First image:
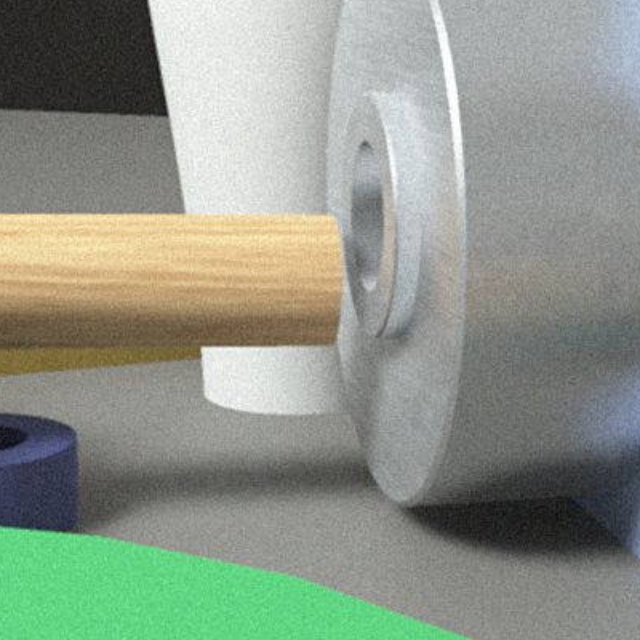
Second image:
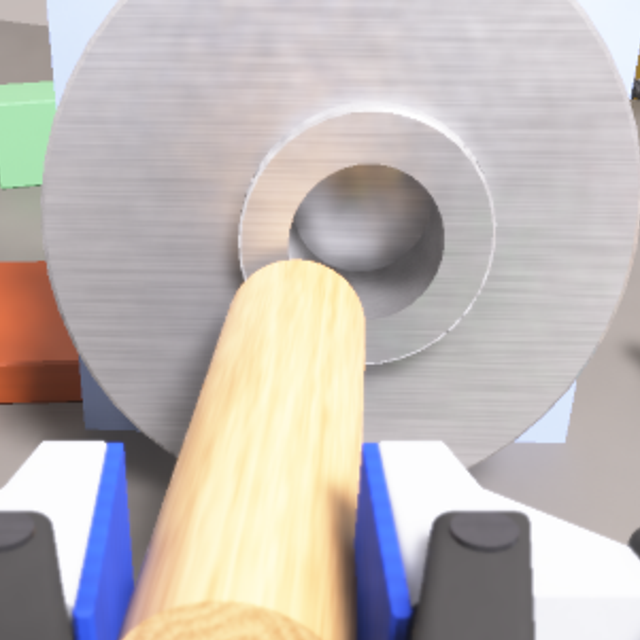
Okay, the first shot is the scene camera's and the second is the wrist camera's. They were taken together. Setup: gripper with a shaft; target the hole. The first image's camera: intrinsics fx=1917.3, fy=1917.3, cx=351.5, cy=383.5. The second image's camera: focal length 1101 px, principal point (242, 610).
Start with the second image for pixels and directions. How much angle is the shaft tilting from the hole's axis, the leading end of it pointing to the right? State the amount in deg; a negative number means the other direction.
2
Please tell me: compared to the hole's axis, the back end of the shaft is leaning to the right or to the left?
Left
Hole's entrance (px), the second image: (365, 245)
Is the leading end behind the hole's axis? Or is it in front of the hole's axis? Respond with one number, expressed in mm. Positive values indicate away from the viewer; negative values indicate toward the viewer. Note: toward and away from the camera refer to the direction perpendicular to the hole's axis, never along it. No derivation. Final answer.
10.0
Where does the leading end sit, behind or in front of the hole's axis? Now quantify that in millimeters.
10.0 mm behind
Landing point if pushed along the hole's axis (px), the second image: (296, 320)
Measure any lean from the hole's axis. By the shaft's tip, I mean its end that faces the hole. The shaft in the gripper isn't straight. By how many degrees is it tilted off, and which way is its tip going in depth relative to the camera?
2°, tip away from the camera
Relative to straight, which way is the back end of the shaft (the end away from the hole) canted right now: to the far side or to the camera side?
Camera side
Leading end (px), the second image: (295, 329)
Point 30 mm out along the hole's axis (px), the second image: (373, 328)
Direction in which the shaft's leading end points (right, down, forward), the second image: [0.10, -0.55, 0.83]
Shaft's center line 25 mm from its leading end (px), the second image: (282, 402)
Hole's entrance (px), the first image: (366, 216)
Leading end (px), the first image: (330, 280)
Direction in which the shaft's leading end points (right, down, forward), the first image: [0.98, -0.01, 0.18]
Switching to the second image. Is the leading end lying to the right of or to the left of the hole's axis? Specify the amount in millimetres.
9.4 mm left
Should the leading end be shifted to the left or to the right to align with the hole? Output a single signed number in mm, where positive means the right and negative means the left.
9.4
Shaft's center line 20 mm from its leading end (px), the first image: (191, 281)
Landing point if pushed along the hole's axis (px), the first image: (352, 279)
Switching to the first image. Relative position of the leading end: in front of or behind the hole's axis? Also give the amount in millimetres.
10.6 mm behind
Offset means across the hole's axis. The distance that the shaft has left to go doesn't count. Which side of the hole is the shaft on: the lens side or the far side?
the far side
